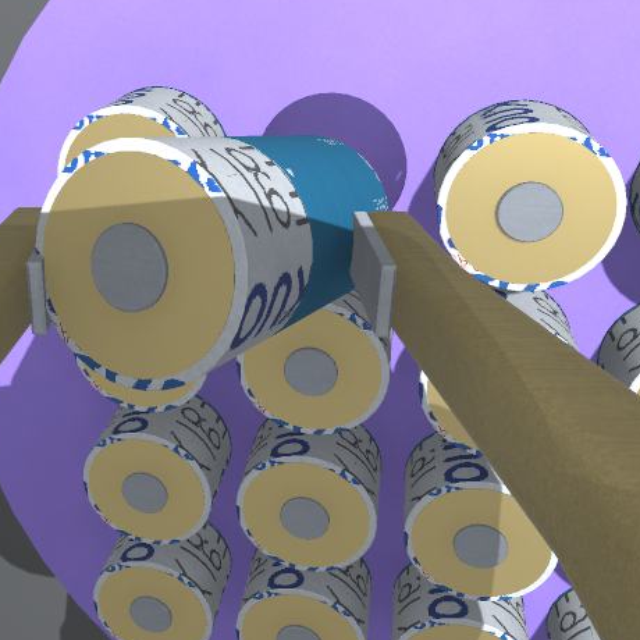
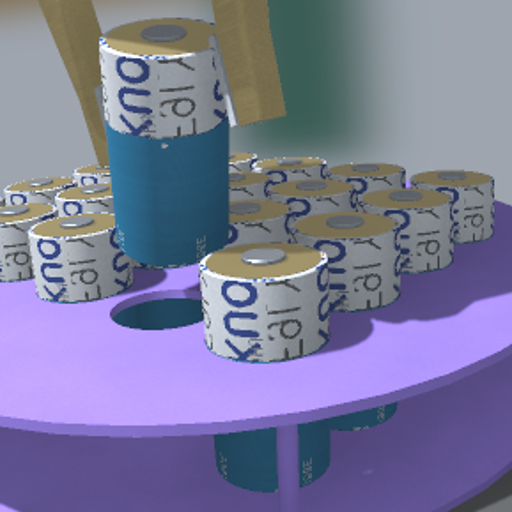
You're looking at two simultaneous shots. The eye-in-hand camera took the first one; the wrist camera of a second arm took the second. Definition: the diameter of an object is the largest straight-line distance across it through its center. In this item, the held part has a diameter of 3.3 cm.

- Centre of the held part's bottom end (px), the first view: (308, 218)
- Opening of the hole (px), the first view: (329, 167)
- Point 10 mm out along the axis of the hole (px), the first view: (324, 180)
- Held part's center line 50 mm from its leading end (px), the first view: (176, 254)
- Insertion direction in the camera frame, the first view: [0.23, -0.35, 0.91]
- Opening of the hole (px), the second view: (165, 308)
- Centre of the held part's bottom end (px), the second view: (172, 234)
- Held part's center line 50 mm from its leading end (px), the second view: (165, 75)
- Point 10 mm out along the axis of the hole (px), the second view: (161, 277)
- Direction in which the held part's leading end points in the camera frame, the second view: [0.01, 0.81, 0.58]
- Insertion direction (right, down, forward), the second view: [0.07, 0.95, 0.29]
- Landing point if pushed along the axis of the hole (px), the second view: (179, 305)
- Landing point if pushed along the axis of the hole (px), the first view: (321, 186)

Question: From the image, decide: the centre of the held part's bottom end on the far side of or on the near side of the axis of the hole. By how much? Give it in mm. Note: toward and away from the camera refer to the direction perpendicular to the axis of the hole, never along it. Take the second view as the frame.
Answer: Far side, 2 mm

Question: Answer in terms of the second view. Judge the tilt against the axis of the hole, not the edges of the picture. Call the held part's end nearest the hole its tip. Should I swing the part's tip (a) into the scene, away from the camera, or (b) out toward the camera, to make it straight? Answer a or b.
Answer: b

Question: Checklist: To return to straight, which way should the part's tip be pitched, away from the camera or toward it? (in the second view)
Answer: The tip should be pitched 19° toward the camera.

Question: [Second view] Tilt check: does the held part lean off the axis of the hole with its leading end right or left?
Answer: Left

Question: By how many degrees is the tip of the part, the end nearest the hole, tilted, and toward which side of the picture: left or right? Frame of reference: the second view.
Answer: 2° to the left
